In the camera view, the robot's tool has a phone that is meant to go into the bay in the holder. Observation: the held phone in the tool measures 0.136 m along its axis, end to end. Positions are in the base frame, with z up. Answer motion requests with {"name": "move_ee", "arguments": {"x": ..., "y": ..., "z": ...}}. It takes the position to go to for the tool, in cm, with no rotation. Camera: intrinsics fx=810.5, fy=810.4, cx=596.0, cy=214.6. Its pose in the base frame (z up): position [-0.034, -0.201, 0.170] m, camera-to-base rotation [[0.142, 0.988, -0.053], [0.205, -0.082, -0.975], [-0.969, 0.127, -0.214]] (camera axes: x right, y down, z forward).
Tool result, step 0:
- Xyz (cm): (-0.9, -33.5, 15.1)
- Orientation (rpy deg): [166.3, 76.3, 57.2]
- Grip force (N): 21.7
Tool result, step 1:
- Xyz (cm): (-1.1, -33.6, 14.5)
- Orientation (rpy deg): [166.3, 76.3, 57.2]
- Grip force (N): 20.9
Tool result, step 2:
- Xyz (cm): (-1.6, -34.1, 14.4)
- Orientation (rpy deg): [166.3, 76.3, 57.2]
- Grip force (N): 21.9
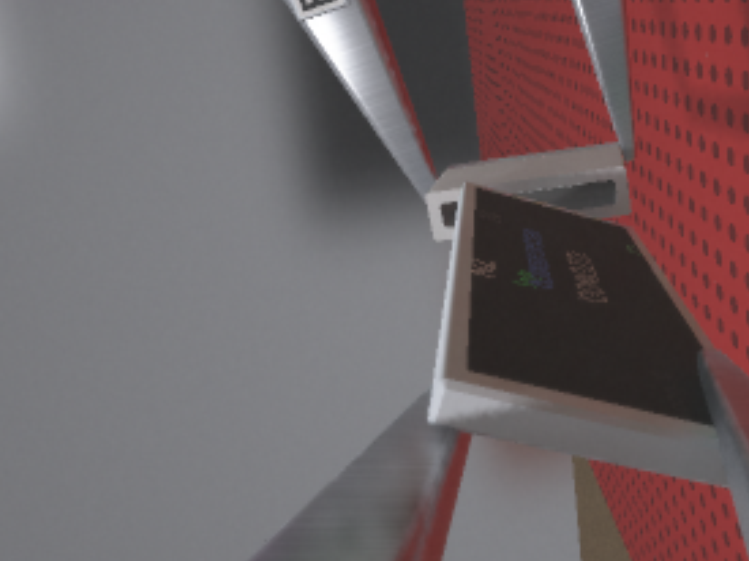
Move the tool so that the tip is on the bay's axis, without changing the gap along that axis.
{"name": "move_ee", "arguments": {"x": -1.9, "y": -34.1, "z": 14.9}}
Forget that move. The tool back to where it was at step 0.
{"name": "move_ee", "arguments": {"x": -0.9, "y": -33.5, "z": 15.1}}
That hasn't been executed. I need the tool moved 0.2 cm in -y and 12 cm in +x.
{"name": "move_ee", "arguments": {"x": 10.4, "y": -34.3, "z": 14.4}}
